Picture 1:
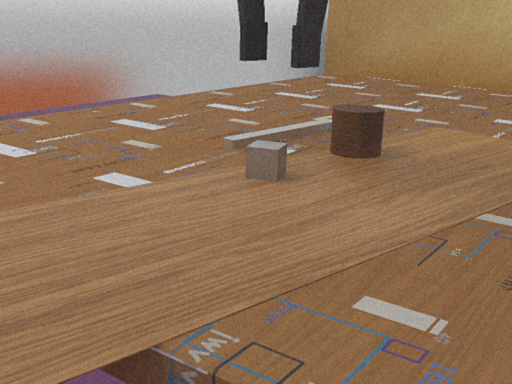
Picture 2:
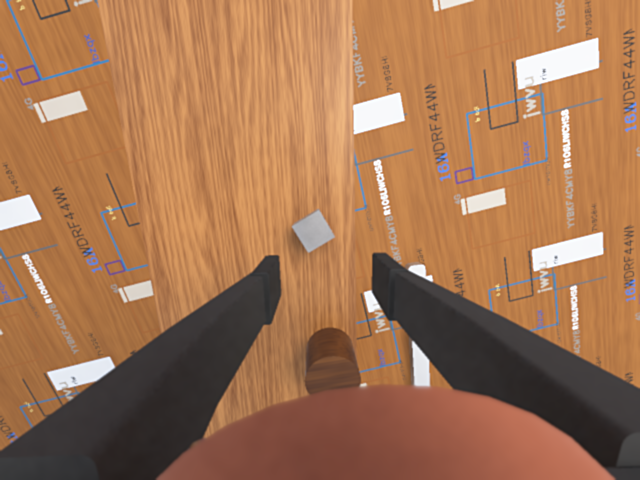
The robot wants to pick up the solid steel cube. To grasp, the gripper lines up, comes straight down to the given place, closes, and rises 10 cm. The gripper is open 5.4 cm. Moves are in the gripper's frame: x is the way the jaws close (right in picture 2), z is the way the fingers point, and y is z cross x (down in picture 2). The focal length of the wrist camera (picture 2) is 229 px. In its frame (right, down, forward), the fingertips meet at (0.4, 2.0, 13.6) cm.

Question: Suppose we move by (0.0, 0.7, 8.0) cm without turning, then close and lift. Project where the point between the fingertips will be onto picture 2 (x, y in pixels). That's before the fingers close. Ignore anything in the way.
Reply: (322, 252)

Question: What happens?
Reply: It slips out as the fingers close.
